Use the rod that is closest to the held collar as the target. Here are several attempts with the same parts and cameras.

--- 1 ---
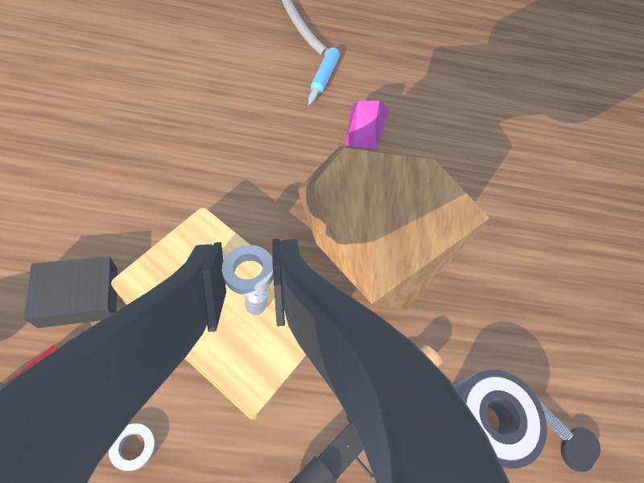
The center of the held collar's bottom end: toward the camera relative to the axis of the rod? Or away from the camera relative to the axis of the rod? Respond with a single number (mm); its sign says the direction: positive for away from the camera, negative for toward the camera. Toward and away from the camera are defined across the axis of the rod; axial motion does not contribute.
-5
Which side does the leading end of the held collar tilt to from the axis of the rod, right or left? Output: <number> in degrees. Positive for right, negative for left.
5.5
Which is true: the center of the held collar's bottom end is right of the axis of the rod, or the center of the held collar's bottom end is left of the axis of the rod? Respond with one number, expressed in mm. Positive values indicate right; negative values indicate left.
-3
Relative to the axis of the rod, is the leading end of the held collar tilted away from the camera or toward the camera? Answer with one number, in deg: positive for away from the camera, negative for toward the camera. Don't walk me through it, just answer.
-6.0
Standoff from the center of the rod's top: 28 mm

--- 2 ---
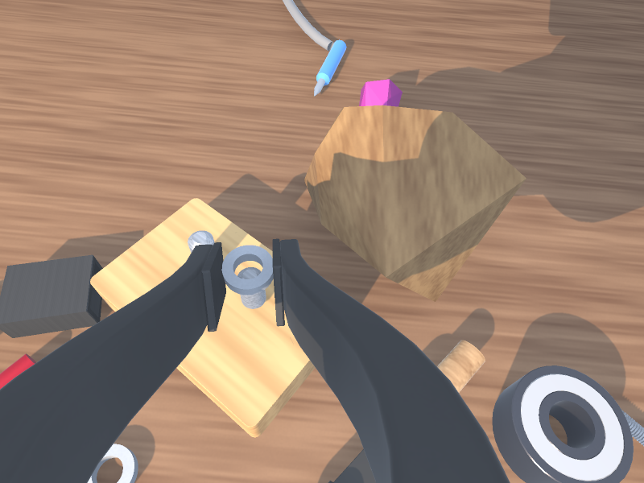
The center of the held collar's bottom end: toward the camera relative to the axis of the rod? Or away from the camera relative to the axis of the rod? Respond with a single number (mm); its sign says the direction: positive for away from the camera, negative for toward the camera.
0
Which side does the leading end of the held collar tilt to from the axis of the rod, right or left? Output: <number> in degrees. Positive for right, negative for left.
0.0
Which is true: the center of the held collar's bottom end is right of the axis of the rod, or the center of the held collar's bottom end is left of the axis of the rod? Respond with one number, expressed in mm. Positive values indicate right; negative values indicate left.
0
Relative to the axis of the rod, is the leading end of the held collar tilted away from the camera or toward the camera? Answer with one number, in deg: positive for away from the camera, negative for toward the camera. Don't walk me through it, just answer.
0.0
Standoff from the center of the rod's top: 1 mm

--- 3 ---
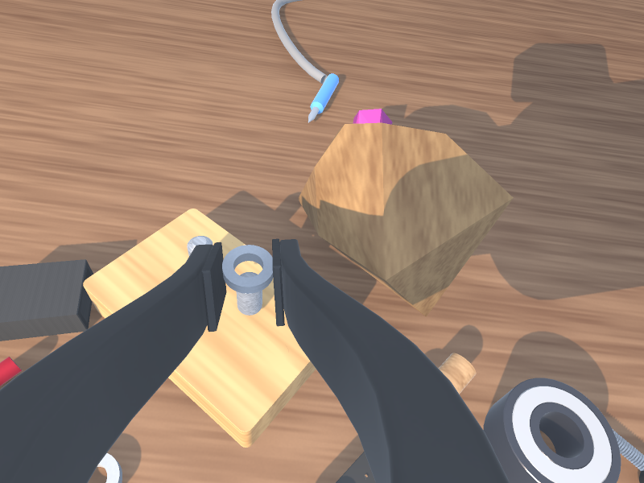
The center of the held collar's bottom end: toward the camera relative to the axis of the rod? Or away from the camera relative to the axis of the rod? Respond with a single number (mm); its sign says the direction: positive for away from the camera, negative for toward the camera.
0
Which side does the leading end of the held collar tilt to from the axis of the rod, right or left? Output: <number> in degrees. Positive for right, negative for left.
0.0
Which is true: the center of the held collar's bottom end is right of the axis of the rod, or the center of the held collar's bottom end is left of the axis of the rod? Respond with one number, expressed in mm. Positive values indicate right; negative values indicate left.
0
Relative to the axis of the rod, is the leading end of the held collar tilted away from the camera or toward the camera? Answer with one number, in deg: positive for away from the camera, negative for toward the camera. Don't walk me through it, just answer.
0.6
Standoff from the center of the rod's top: 4 mm
